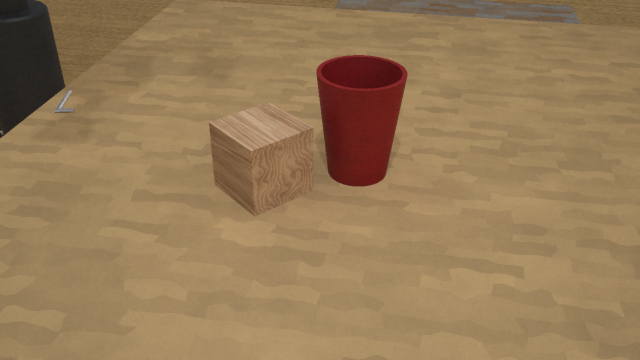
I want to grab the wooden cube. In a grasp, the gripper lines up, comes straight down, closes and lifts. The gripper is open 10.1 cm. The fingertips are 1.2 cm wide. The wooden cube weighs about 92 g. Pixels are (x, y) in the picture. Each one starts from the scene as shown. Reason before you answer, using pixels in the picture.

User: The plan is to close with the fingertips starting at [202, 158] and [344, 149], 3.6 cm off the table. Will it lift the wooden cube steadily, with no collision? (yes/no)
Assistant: Way in: a finger hits the cup at [350, 88].
Answer: no

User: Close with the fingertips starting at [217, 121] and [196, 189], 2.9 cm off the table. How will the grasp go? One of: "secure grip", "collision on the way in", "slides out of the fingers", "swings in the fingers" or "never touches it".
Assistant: Way in: clear.
The fingers overlap it by 2.5 cm from their tips.
They meet a corner or a slope.
That's too steep for friction to hold.
Answer: slides out of the fingers
